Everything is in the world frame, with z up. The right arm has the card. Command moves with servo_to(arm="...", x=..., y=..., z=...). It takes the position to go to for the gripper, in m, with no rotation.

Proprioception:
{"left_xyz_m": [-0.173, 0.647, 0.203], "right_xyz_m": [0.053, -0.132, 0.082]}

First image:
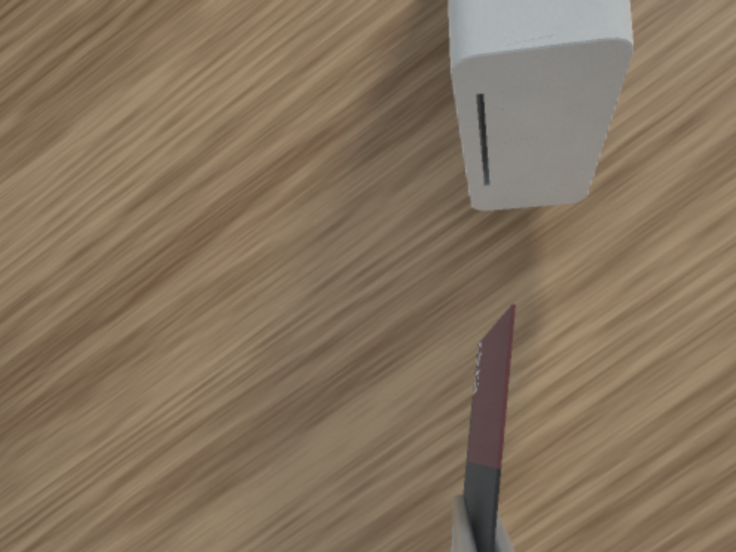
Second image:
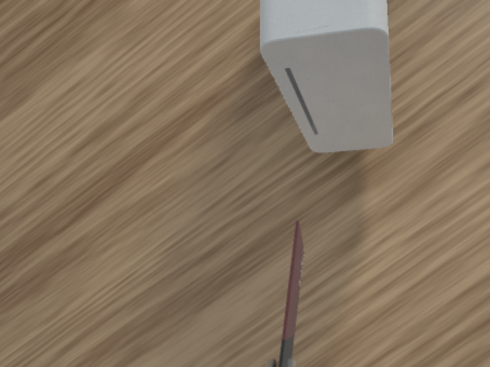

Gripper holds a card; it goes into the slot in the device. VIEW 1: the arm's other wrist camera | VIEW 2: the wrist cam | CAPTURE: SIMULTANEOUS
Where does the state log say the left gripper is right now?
[-0.173, 0.647, 0.203]
